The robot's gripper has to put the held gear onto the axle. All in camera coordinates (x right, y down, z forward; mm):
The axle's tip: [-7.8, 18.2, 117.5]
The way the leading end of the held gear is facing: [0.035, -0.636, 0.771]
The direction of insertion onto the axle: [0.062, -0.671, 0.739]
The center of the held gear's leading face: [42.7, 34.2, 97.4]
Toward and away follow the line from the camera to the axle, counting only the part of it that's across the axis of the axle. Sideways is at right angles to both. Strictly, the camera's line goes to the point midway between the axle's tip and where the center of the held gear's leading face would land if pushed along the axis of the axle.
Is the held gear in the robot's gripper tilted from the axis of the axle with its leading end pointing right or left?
Left

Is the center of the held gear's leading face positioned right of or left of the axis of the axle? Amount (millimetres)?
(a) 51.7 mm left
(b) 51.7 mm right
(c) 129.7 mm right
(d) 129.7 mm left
b

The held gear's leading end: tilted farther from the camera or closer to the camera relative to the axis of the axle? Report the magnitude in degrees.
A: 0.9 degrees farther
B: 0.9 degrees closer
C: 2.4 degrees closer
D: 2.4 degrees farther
D
